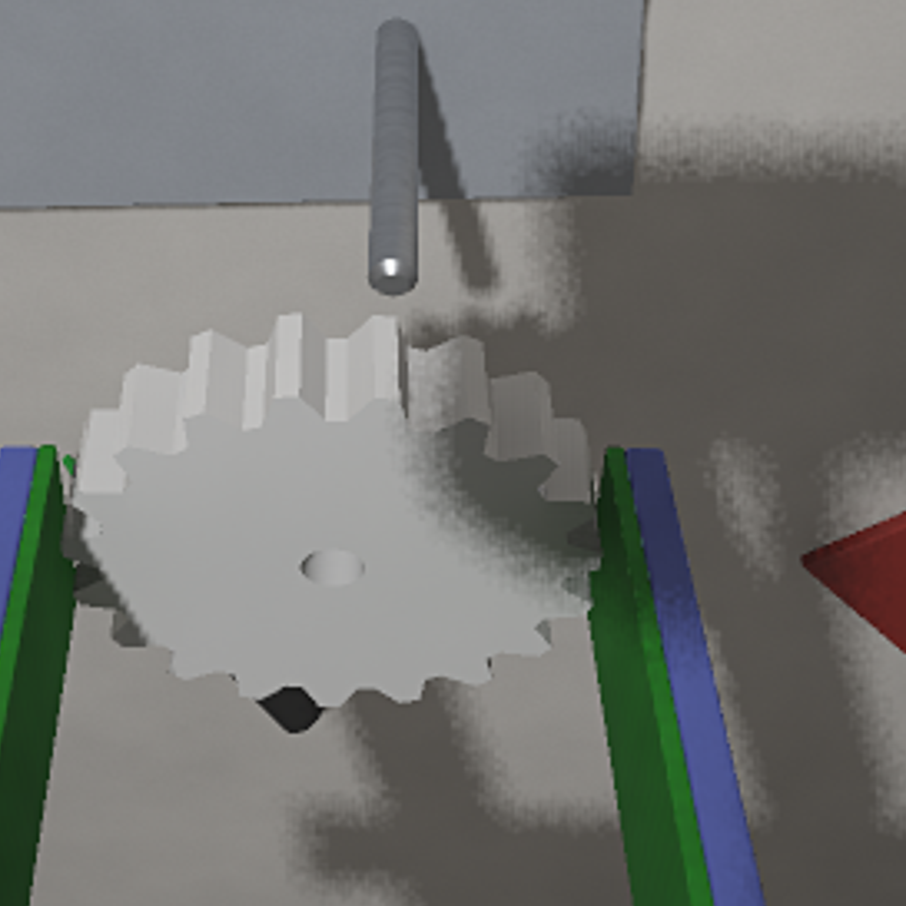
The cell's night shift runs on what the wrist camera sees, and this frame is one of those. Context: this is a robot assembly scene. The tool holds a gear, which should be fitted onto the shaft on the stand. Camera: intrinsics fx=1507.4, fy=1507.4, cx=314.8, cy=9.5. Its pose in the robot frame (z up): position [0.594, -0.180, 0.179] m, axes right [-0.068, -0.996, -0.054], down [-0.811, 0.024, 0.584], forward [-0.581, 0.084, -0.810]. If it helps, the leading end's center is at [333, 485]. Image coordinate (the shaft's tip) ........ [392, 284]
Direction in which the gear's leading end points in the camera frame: [0.02, -0.61, 0.79]
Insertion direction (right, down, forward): [0.05, -0.58, 0.81]
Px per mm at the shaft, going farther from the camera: 6.2
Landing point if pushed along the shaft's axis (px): [344, 277]
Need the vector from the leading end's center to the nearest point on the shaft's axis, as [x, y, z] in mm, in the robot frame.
[-1.2, -5.4, 0.0]
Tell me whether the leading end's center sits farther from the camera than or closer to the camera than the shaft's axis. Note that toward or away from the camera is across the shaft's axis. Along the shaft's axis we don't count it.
Closer
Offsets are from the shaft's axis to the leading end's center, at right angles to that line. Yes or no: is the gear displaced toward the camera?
Yes
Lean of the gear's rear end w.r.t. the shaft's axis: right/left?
Right
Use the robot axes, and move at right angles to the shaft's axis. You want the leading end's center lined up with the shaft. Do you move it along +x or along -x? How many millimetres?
-x, 1.2 mm
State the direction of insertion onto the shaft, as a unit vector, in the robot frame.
[0.00, 0.00, -1.00]
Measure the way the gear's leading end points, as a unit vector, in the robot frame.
[0.03, 0.03, -1.00]
